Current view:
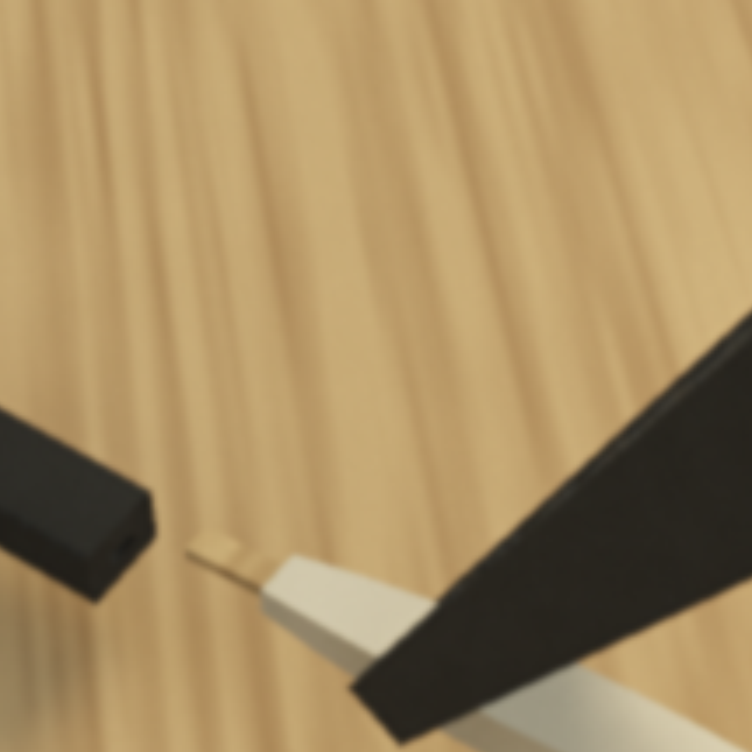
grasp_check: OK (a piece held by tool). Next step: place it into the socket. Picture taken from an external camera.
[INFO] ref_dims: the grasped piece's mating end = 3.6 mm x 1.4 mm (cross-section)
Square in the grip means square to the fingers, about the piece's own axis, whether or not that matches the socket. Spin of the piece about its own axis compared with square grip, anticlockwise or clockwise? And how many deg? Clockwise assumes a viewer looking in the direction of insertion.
Unclear from this view: probably between 17° clockwise and 26° anticlockwise. I'd look again from closer, or from another side.
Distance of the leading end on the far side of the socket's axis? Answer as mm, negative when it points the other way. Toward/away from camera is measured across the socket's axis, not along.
-7
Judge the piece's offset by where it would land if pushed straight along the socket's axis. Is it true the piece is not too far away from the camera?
Yes
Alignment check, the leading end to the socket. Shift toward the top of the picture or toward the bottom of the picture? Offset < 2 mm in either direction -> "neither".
down
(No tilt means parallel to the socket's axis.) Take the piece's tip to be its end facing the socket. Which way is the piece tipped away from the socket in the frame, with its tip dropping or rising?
dropping
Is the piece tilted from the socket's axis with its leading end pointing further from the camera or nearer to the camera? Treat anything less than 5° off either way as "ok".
ok
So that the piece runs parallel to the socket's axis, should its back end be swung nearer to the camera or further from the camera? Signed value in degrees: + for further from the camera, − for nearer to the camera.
-1
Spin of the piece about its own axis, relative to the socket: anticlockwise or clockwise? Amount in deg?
Unclear from this view: probably between 39° clockwise and 4° anticlockwise. A closer look or another angle would help.
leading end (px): [196, 542]
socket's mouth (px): [123, 547]
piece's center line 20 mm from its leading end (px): [377, 633]
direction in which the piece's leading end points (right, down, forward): [-0.85, -0.39, 0.34]
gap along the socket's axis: 9 mm
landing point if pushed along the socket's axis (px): [117, 498]
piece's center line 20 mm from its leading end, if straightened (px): [371, 641]
